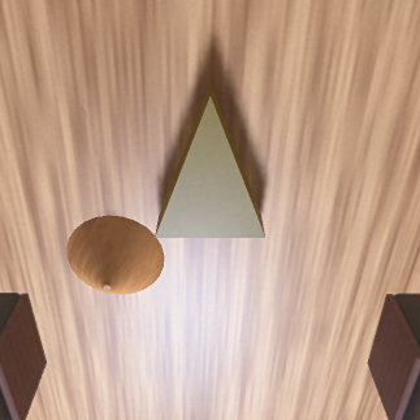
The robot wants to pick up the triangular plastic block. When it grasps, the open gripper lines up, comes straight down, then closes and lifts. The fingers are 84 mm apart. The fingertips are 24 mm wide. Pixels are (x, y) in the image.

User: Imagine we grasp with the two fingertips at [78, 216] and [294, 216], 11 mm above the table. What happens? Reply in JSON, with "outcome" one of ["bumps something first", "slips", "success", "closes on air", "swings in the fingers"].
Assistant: {"outcome": "success"}
